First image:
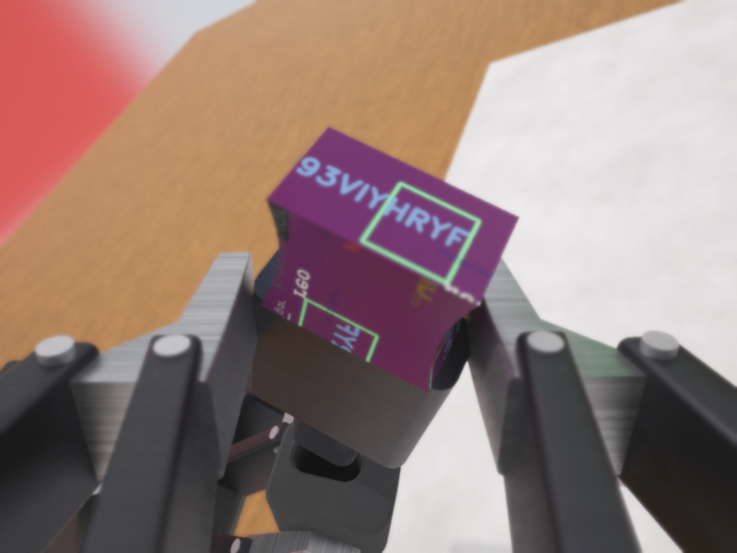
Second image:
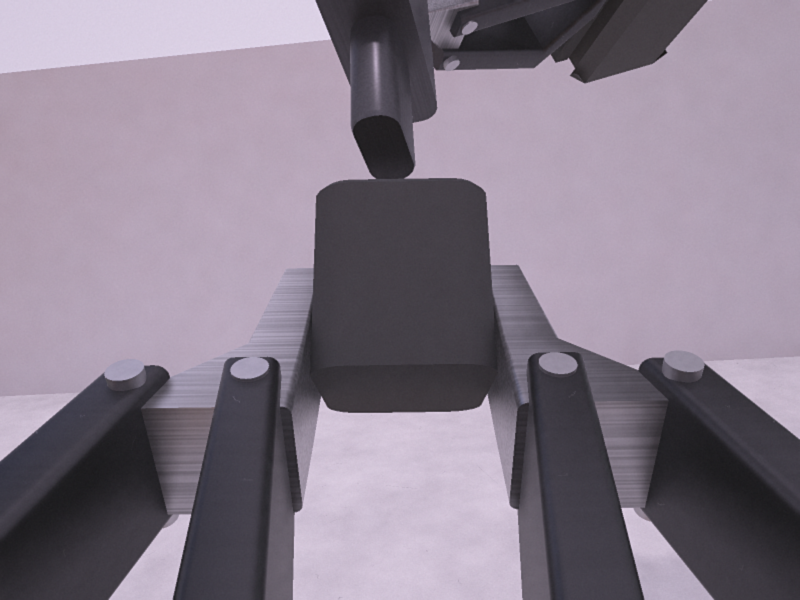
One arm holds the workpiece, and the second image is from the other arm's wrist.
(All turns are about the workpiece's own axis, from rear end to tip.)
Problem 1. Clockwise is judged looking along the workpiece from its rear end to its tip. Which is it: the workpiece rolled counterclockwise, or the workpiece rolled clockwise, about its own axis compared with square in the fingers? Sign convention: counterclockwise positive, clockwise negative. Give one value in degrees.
-27
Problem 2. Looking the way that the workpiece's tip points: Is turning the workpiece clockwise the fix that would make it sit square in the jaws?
no
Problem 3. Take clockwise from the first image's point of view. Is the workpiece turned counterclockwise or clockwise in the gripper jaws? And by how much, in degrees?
clockwise, 27 degrees
